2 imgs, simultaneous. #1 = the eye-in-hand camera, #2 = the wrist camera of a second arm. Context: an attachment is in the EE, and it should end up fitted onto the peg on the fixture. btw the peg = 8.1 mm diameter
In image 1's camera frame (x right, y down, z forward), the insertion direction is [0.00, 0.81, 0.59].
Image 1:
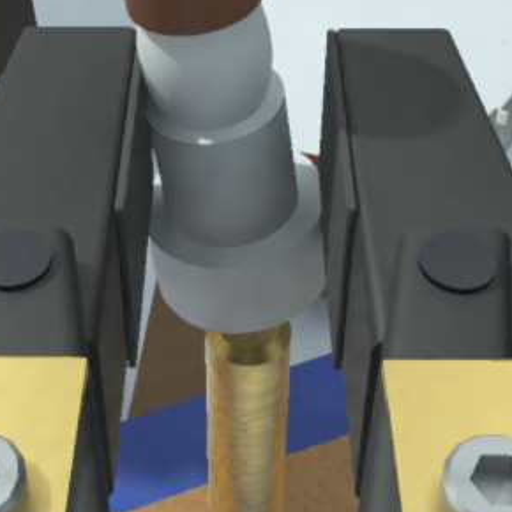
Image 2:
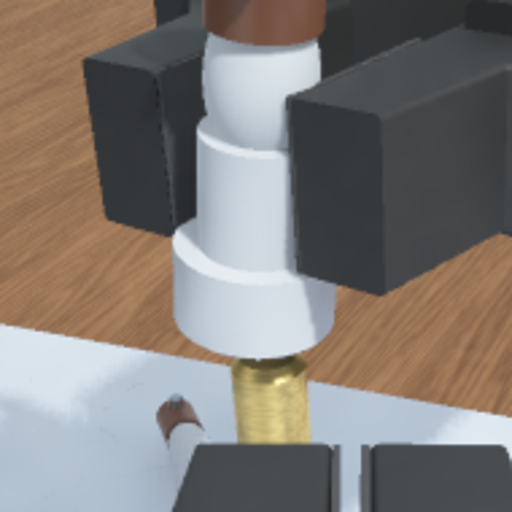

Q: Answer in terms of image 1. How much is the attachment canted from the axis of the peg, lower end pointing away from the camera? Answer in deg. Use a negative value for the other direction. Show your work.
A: If it were straight, the attachment would be seen about 43° from end-on
It's seen about 43° from end-on
Its rear end leans 43 - 43 = 0°
Final answer: 0
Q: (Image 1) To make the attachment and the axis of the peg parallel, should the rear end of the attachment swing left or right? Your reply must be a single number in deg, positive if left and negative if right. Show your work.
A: Lower end at (244, 265)
20 mm back along its center line: (214, 96)
If it were straight, that would be at (247, 95)
The difference has a component of 33.0 px left
At about 12.22 px/mm, that's 33.0 / 12.22 = 2.7 mm
Its rear end leans asin(2.7 / 20) = 8° that way, so its lower end points right
Final answer: -8
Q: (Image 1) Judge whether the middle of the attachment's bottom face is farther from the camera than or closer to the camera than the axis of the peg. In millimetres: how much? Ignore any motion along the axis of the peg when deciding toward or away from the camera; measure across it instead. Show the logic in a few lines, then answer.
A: Image 1: lower end at (244, 265), peg at (248, 323)
Image 2: lower end at (254, 316), peg at (267, 356)
Let g be the gap along the axis, d the offset away from image 1's camera, and s the offset to the right in image 1
s ≈ -0.4 mm
In image 1 it looks 5.2 mm out along the axis: 0.64 g + 0.77 d = 5.2
In image 2 it looks 4.1 mm out along the axis: 0.88 g - 0.35 d + 0.32 s = 4.1
Solving: g = 5.6 mm, d = 2.1 mm
Final answer: Farther, 2.1 mm
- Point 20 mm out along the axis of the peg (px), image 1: (251, 164)
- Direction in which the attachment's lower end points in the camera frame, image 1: [0.13, 0.80, 0.58]
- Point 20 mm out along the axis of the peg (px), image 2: (253, 174)
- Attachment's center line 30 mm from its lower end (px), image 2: (263, 23)
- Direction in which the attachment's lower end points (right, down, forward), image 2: [-0.07, 0.78, 0.62]
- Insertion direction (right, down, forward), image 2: [0.04, 0.83, 0.55]
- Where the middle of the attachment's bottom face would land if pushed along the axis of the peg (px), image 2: (258, 365)
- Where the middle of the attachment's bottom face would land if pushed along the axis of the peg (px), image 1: (244, 306)
